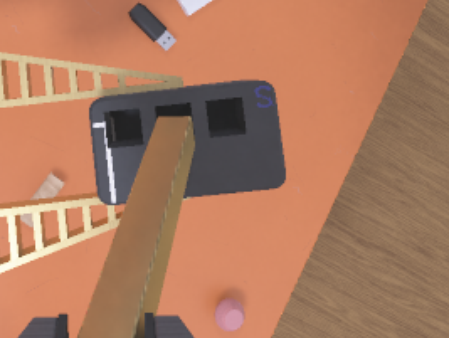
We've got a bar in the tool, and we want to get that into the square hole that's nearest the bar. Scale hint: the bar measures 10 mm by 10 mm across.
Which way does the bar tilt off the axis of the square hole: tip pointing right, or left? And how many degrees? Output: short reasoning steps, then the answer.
Tip at x=176, y=132
50 mm back along its center line: x=140, y=252
If it were straight, that would be at x=182, y=156
The difference has a component of 42.0 px left
At about 4.84 px/mm, that's 42.0 / 4.84 = 8.7 mm
Its back end leans asin(8.7 / 50) = 10° that way, so its tip points right
Answer: Right, 10 deg
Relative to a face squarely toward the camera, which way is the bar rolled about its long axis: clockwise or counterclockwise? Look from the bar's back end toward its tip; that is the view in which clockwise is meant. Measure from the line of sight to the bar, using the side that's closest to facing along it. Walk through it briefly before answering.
Across its tip, its midline runs from x=159, y=132 to x=193, y=131
Square to the camera, that would run from x=159, y=126 to x=192, y=137
So it's rolled about 21° counterclockwise
Answer: Counterclockwise
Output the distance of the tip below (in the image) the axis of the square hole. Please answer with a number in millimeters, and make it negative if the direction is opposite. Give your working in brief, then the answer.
Tip at x=176, y=132, square hole at x=174, y=122
Gap along the axis ≈ 6.6 mm
Pushed straight in, it lands at x=175, y=129
Its miss has a component of 7.1 px down in the image
Scale that way ≈ 3.39 px/mm
Offset = 7.1 / 3.39 = 2.1 mm
Answer: +2.1
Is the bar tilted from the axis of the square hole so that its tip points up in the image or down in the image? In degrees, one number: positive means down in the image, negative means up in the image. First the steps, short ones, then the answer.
Tip at x=176, y=132
50 mm back along its center line: x=140, y=252
If it were straight, that would be at x=182, y=156
The difference has a component of 102.3 px down in the image
At about 4.95 px/mm, that's 102.3 / 4.95 = 20.7 mm
Its back end leans asin(20.7 / 50) = 24° that way, so its tip points up in the image
Answer: -24
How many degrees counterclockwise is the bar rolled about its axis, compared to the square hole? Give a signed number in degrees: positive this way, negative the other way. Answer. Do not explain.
-1
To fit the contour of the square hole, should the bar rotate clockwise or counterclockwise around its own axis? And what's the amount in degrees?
Counterclockwise, 1 deg
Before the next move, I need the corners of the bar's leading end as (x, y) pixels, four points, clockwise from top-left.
x=156, y=117, x=191, y=116, x=195, y=147, x=161, y=147
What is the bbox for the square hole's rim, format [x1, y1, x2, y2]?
[154, 102, 195, 143]
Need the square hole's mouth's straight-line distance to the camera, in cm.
18.1 cm
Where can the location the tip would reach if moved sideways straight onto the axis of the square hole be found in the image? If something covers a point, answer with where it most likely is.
x=175, y=124
